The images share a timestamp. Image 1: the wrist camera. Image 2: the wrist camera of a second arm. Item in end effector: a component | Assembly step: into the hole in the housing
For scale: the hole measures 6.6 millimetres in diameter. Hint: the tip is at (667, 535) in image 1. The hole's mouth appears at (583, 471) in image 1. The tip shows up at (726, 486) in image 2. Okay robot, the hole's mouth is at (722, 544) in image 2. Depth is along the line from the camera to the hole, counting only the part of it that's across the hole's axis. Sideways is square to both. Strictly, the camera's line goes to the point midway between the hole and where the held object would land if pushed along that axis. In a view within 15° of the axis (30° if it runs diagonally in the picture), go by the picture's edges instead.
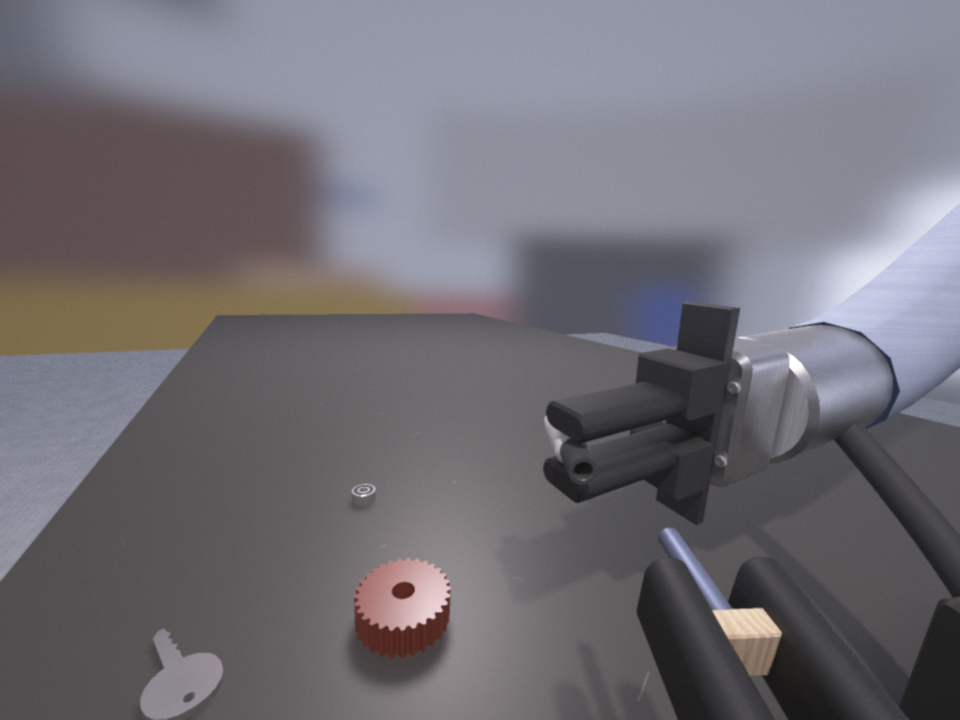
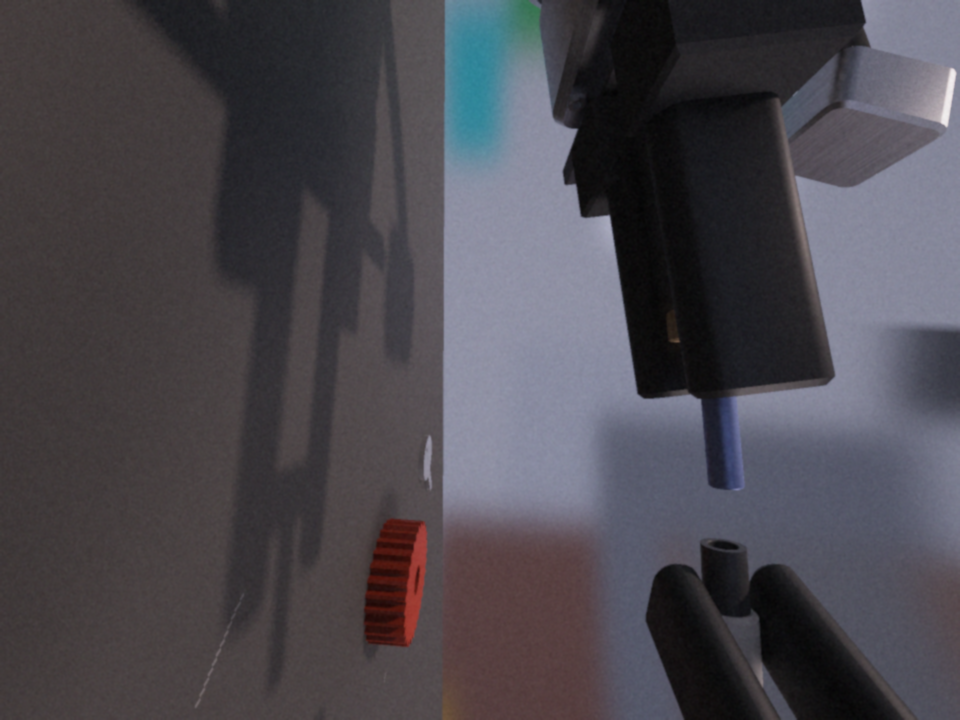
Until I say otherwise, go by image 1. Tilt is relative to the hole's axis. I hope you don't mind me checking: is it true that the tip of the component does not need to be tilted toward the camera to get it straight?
Yes
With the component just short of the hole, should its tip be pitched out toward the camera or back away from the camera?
Back away from the camera
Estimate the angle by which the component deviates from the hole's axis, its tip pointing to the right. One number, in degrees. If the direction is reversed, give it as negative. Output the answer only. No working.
0
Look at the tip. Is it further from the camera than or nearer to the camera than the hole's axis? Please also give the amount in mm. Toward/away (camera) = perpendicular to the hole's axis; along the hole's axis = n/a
20.7 mm further
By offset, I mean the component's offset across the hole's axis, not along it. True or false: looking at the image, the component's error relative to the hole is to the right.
True
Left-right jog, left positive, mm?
12.6 mm
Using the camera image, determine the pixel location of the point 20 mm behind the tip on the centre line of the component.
(705, 592)
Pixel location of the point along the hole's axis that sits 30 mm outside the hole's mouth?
(612, 530)
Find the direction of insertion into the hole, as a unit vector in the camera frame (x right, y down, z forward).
[-0.02, -0.27, 0.96]
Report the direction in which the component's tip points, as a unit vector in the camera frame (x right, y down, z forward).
[-0.05, -0.32, 0.95]
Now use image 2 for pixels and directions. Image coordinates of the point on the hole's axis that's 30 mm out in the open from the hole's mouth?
(716, 422)
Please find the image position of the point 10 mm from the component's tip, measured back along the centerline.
(721, 435)
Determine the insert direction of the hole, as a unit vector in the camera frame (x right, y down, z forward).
[0.00, 1.00, -0.10]
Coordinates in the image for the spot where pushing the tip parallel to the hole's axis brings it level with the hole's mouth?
(731, 583)
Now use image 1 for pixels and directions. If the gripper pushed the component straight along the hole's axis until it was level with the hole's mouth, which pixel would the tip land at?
(643, 499)
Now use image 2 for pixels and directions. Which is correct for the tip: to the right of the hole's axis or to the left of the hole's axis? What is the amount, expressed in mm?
1.2 mm right
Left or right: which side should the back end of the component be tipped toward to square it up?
Right
